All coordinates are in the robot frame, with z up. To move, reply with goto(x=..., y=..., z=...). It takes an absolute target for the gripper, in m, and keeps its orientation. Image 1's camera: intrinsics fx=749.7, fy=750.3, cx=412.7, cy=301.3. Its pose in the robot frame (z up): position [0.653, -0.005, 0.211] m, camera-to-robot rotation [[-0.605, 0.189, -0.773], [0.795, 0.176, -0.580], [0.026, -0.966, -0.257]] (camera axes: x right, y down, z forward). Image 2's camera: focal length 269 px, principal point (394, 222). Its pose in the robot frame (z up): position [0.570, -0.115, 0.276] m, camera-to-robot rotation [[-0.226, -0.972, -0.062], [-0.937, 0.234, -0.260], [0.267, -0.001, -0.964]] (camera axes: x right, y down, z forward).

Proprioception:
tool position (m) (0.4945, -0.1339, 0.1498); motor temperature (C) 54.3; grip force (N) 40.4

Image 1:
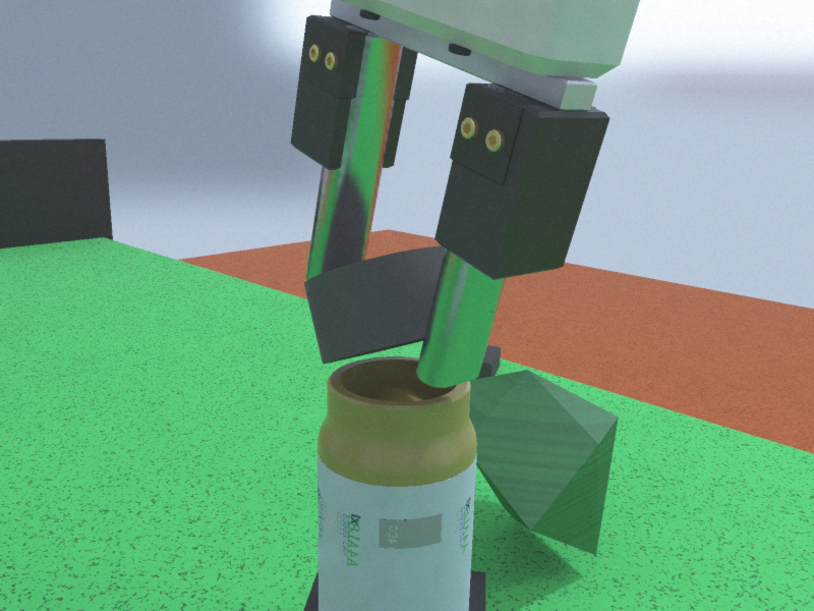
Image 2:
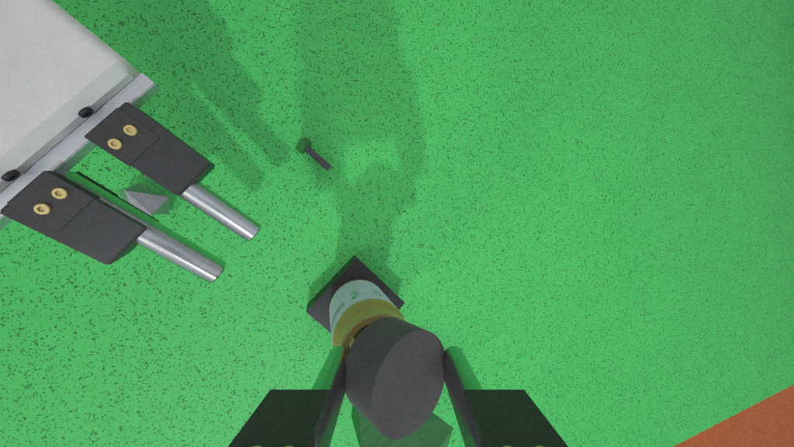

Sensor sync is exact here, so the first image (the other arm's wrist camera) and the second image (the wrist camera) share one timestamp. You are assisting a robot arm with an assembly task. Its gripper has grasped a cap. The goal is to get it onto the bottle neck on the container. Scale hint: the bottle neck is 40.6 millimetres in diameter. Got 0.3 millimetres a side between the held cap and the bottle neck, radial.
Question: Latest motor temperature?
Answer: 54.3 C
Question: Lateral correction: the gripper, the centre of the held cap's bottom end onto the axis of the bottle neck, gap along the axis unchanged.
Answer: goto(x=0.4944, y=-0.1340, z=0.1498)
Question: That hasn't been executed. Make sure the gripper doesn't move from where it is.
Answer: goto(x=0.4945, y=-0.1339, z=0.1498)
